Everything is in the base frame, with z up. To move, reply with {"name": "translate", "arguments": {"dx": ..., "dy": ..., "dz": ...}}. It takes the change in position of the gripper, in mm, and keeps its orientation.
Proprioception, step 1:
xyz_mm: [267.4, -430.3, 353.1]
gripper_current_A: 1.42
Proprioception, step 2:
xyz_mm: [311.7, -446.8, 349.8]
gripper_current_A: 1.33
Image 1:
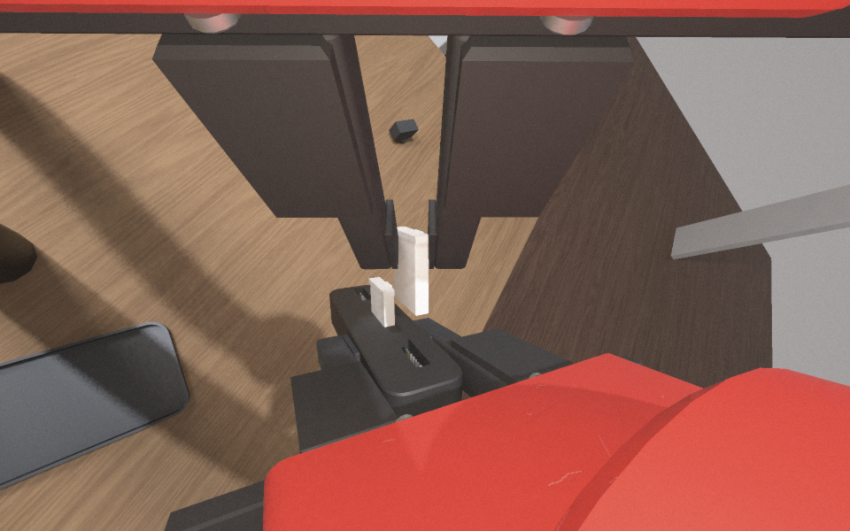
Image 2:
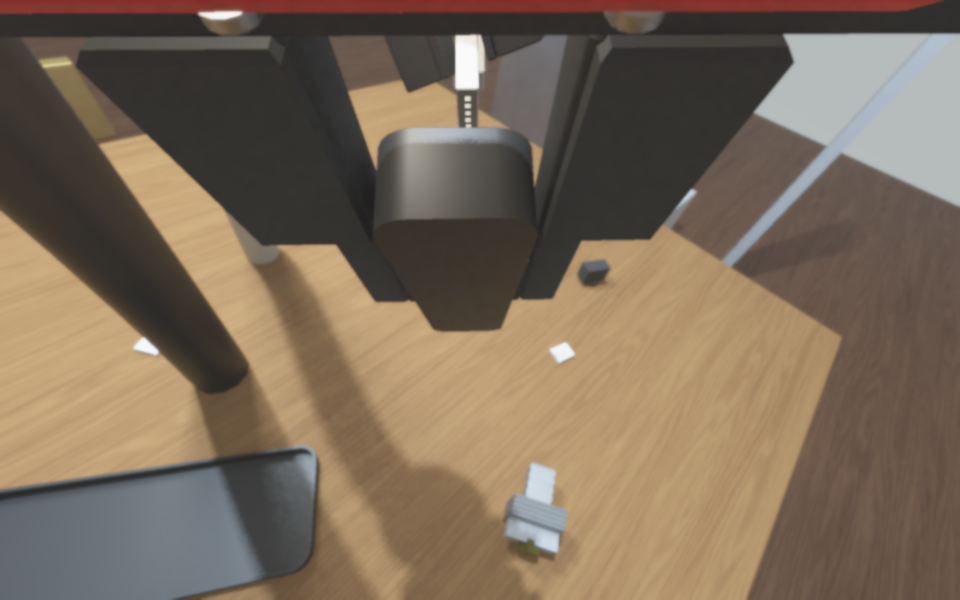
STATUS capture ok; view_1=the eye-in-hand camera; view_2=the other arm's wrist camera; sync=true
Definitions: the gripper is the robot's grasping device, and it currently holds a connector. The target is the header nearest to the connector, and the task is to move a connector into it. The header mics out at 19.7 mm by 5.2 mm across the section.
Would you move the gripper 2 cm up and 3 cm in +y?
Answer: {"name": "translate", "arguments": {"dx": 0.0, "dy": 30.0, "dz": 20.0}}
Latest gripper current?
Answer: 1.33 A
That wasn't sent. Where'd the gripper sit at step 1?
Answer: [267.4, -430.3, 353.1]
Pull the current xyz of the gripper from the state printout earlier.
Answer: [311.7, -446.8, 349.8]
